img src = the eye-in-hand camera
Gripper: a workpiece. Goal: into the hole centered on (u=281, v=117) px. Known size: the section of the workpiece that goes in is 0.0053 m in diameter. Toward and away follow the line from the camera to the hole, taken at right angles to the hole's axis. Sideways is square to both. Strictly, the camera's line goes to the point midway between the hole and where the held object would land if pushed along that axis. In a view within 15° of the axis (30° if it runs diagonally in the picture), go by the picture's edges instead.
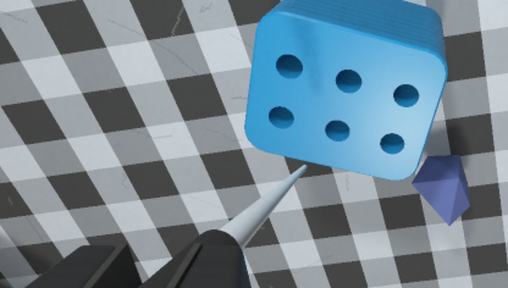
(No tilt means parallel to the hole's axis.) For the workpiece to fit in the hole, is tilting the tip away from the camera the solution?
No

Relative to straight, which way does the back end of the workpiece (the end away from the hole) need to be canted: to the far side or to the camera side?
Far side

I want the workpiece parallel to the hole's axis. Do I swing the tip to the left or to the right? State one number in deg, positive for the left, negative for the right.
+12

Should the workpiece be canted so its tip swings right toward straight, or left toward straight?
Left

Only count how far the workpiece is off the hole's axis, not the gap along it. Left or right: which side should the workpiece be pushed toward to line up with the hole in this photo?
left

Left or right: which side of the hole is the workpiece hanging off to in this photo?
right

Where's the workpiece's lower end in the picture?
(304,167)

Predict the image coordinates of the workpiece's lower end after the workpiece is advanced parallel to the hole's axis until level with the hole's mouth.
(320,128)

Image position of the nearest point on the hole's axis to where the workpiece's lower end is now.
(258,155)
